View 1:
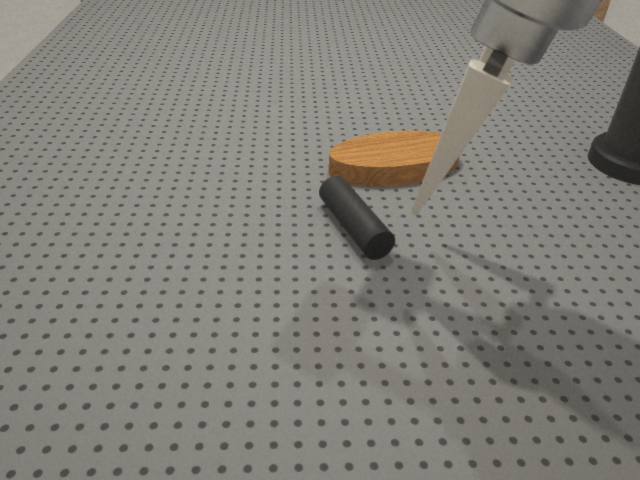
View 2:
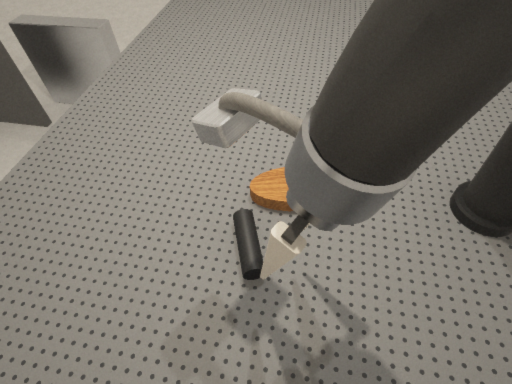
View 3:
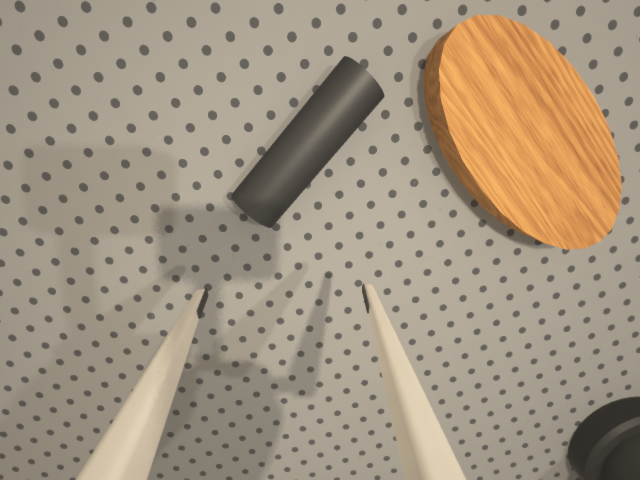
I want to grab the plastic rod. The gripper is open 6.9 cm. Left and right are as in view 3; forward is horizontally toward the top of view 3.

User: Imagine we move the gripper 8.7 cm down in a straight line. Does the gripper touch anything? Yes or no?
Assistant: Yes
